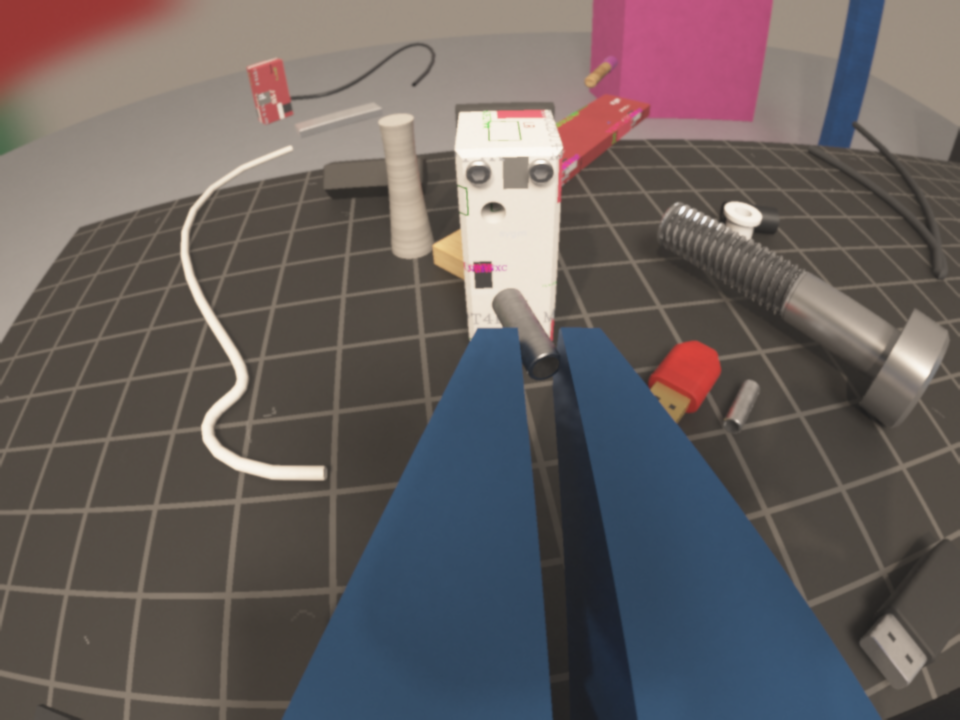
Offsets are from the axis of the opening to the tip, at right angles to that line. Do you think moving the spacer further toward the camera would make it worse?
Yes
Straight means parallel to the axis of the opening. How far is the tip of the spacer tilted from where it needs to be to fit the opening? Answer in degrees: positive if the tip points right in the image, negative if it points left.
-18°
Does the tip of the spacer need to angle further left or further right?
Further right
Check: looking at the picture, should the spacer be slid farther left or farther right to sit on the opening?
Farther left
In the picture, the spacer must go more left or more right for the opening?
More left
